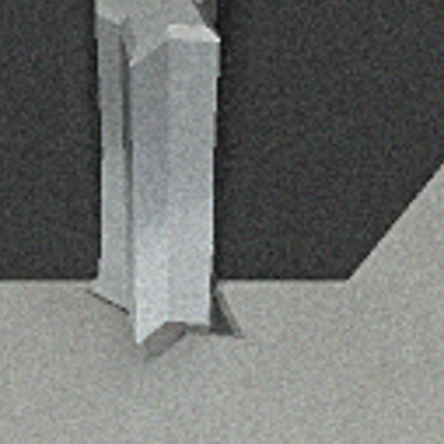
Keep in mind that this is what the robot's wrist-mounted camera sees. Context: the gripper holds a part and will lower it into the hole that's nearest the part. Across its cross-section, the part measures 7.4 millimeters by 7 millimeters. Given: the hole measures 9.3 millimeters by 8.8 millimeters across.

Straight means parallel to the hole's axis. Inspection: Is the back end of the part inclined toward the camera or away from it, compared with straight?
The back end is inclined 7° away from the camera.

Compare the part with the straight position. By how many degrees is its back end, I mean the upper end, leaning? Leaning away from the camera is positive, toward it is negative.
+7°

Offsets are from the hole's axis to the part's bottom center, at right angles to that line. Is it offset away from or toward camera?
Toward

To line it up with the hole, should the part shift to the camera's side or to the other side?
the other side

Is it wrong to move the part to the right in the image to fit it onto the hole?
No

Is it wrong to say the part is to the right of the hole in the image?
Yes
